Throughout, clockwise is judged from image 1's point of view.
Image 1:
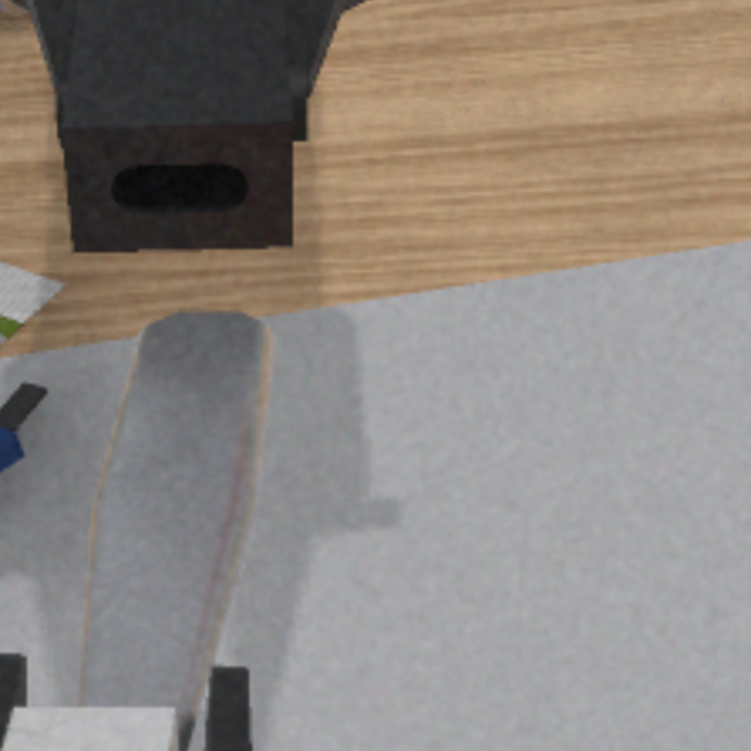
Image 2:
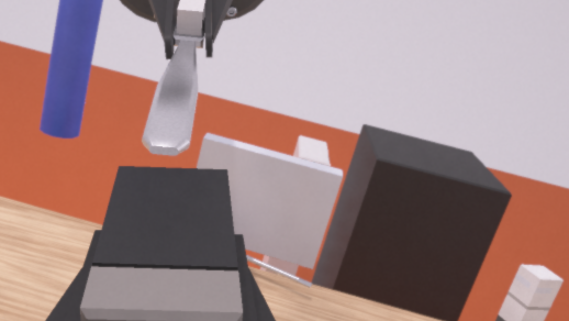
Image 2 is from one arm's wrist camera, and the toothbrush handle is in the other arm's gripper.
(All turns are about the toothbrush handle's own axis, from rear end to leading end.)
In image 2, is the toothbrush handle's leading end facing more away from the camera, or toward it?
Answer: Toward

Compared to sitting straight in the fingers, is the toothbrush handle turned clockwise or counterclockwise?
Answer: Counterclockwise
